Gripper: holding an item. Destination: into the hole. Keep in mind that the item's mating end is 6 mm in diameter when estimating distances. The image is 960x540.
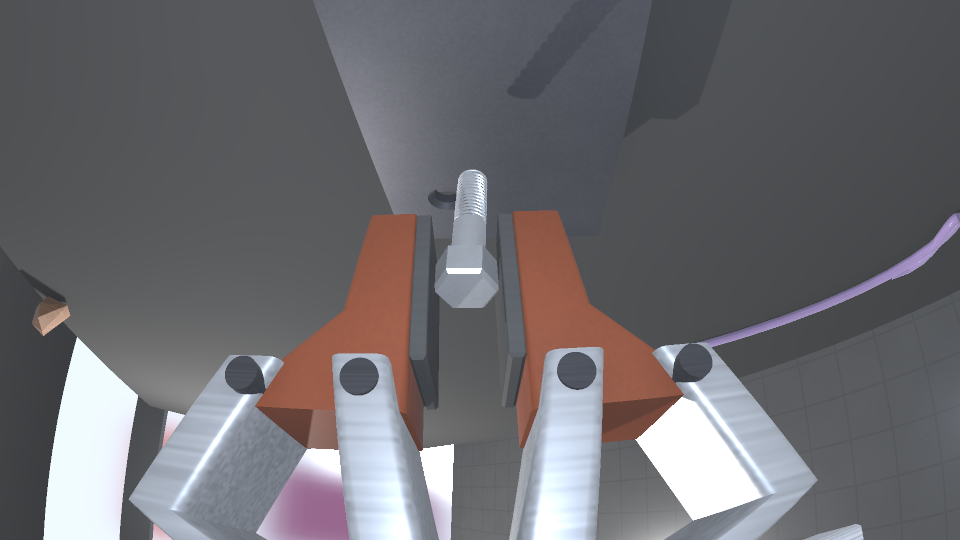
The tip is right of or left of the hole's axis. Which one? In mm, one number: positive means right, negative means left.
+5.5
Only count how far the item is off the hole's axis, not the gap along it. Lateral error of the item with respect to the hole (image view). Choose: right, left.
Right
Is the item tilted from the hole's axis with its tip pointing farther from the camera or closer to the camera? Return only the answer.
Farther
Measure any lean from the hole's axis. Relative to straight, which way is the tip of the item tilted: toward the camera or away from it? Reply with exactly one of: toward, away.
away
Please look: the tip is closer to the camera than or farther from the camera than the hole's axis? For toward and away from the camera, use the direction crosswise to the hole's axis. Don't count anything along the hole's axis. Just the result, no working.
Closer
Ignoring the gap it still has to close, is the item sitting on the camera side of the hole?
Yes
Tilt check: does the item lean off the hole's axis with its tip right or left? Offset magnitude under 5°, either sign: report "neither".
neither
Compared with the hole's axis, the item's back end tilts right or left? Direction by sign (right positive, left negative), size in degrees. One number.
-1
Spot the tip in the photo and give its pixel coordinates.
(472, 180)
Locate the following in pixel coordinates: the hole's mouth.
(446, 199)
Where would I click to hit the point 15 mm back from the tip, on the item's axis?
(469, 230)
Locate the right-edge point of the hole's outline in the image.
(460, 199)
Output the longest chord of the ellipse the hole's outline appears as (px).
27
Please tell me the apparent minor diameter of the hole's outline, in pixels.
16
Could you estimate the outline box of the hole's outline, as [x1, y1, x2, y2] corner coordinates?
[433, 190, 460, 206]
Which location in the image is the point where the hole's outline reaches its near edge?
(446, 191)
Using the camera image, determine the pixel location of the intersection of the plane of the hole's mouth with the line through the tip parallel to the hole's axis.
(474, 148)
